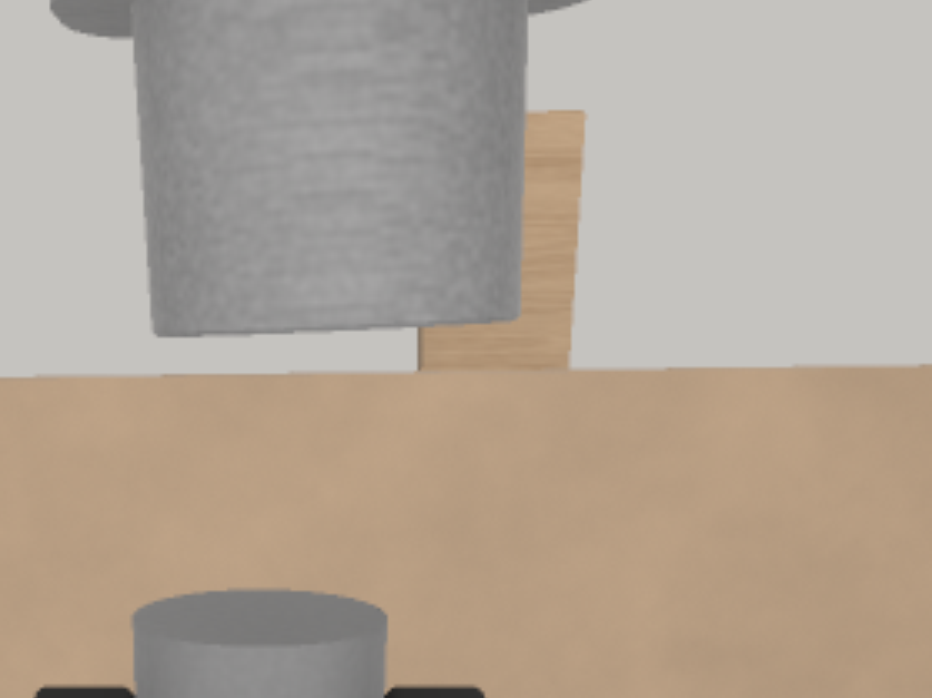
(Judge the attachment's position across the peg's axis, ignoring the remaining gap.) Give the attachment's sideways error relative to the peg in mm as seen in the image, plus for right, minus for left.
+5 mm
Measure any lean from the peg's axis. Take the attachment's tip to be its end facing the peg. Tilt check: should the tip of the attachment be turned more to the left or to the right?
left
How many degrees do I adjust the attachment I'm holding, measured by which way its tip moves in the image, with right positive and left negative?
-2°
